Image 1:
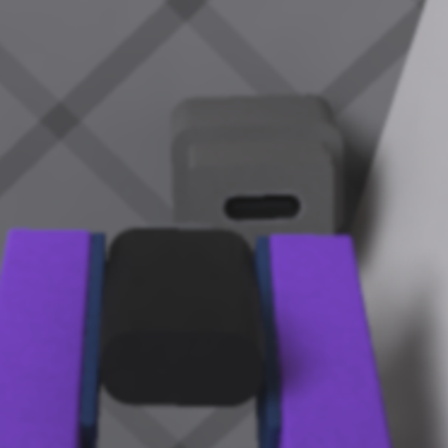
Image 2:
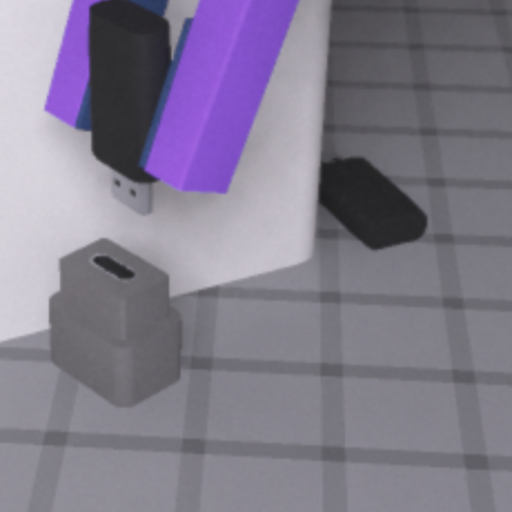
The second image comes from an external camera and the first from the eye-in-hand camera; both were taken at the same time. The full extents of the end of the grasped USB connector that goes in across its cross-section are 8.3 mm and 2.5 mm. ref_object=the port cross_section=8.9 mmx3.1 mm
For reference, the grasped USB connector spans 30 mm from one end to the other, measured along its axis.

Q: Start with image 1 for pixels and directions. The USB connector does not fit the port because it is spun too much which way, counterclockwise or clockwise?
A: clockwise
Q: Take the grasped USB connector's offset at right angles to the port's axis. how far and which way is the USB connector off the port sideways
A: 9.0 mm left
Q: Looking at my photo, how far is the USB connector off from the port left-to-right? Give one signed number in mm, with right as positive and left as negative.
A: -9.0 mm
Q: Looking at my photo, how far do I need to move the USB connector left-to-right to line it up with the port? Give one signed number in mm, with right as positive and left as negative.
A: +9.0 mm
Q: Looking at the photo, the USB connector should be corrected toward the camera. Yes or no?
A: No
